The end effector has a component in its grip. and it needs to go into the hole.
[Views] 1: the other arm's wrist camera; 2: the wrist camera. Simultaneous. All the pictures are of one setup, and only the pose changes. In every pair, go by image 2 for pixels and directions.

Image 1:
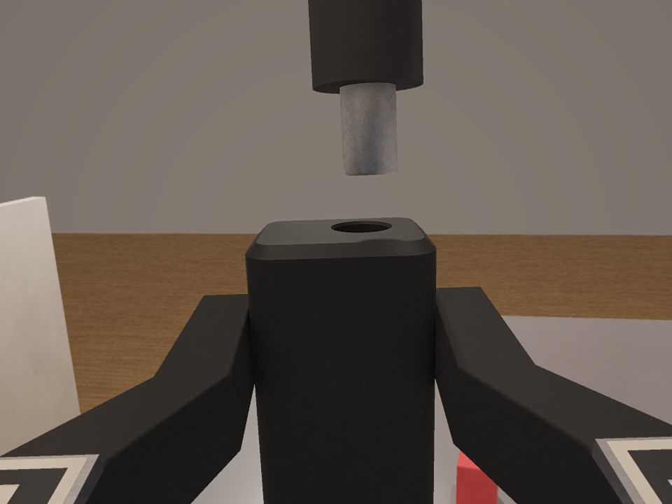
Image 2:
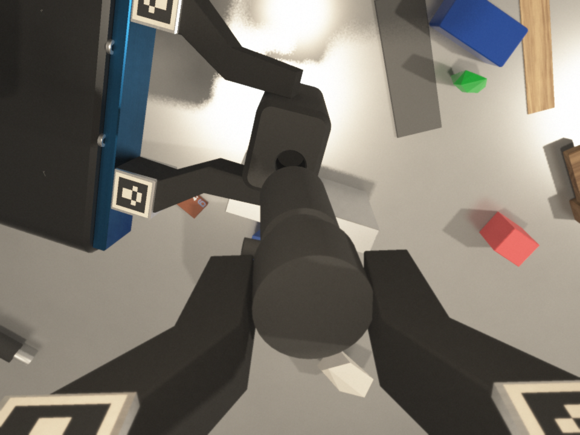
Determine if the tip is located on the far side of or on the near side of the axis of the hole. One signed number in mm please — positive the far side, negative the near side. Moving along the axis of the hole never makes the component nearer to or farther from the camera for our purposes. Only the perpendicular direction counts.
2
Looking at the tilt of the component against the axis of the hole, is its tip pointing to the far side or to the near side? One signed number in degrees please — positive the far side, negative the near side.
0
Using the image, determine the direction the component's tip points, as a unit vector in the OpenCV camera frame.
[-0.07, -0.40, 0.91]

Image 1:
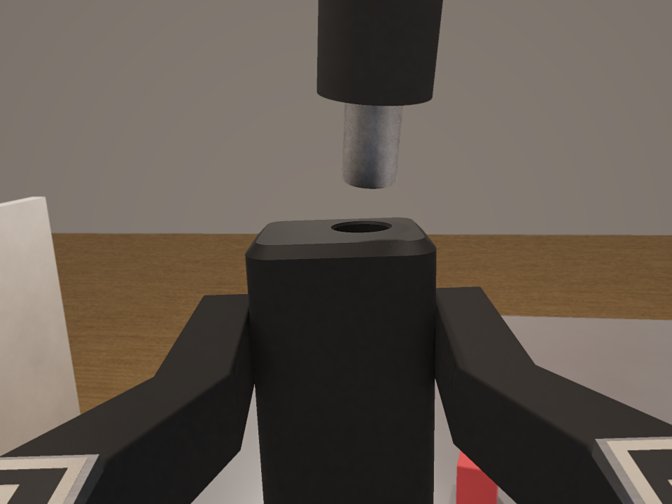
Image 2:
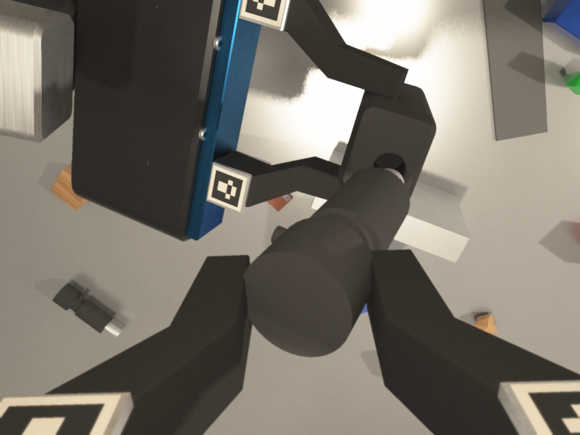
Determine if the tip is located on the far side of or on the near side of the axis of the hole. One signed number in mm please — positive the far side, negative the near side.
2
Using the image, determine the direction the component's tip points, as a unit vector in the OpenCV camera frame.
[0.41, -0.38, 0.83]
